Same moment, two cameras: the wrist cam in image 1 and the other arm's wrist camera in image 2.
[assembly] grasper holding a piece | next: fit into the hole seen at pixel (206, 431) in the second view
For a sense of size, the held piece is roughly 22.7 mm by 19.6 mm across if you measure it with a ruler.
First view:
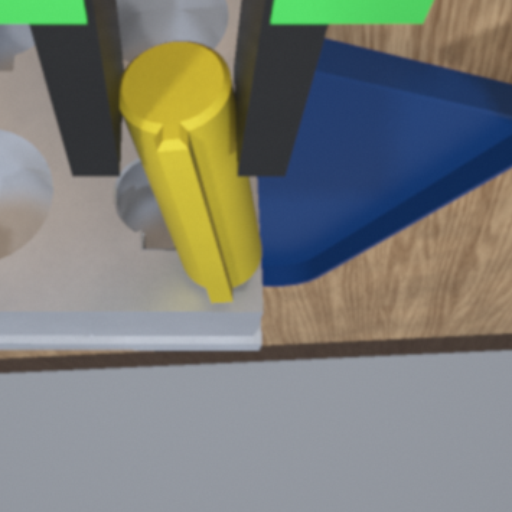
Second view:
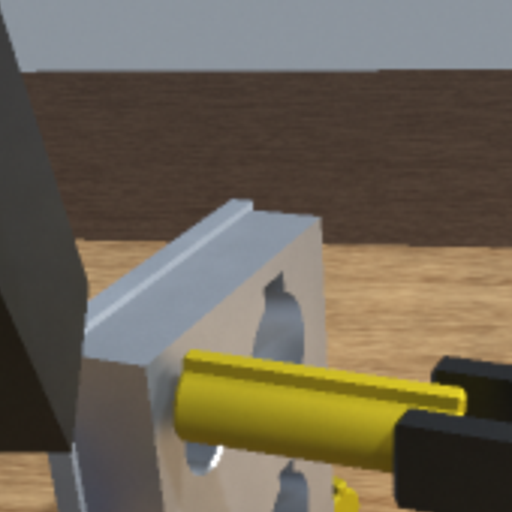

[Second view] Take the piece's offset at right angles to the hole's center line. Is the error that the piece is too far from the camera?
No

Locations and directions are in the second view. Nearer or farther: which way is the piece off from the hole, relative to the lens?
Nearer

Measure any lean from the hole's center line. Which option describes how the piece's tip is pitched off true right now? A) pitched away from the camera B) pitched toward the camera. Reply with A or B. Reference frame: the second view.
B

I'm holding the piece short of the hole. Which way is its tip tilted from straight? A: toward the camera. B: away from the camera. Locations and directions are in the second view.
A

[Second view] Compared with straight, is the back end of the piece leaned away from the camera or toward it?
Away from the camera

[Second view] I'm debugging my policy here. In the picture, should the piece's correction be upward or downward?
Downward

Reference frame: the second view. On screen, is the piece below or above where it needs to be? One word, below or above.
above

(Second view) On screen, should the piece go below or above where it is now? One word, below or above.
below
